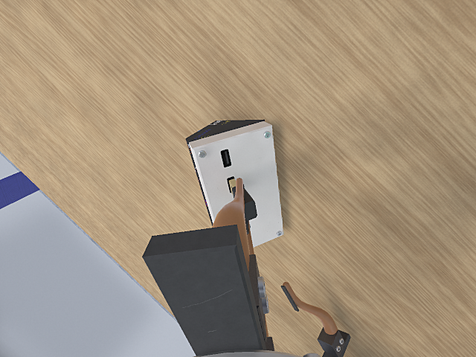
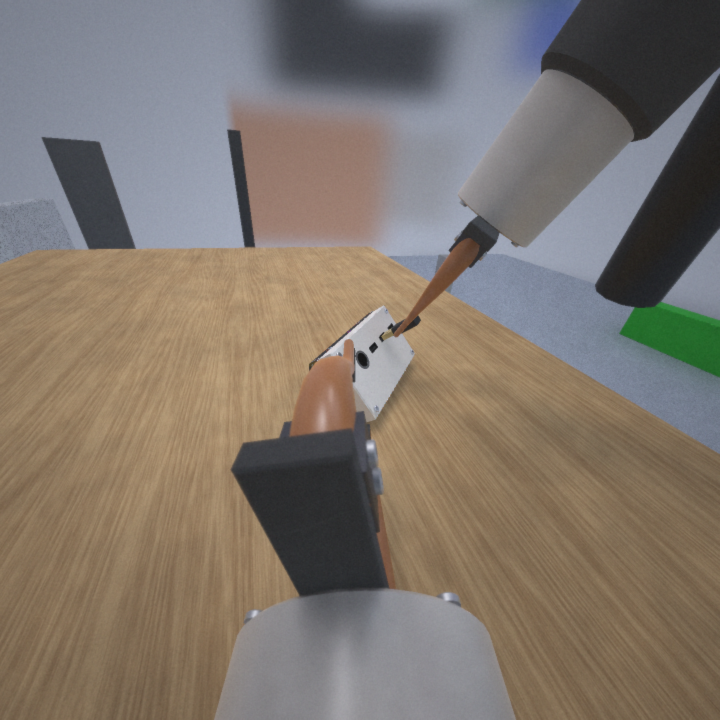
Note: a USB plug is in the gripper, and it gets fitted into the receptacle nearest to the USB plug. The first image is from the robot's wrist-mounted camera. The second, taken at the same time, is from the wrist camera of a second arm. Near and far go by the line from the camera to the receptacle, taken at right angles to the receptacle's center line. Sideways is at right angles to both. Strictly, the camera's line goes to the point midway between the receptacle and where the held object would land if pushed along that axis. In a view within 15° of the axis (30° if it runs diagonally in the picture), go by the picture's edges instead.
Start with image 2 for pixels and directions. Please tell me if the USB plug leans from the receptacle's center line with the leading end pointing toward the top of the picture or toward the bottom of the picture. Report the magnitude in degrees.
0.0°
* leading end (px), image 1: (232, 186)
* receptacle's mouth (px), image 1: (232, 184)
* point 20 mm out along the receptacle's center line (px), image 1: (241, 197)
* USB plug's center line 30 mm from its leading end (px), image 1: (247, 206)
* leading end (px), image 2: (384, 335)
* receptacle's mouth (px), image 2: (382, 337)
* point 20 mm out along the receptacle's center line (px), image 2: (400, 327)
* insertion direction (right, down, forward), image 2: [-0.72, 0.35, 0.60]
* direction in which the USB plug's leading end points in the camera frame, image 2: [-0.72, 0.35, 0.60]
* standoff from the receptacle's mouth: 2 mm
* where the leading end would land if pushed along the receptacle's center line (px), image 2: (382, 337)
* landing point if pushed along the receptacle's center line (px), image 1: (232, 184)
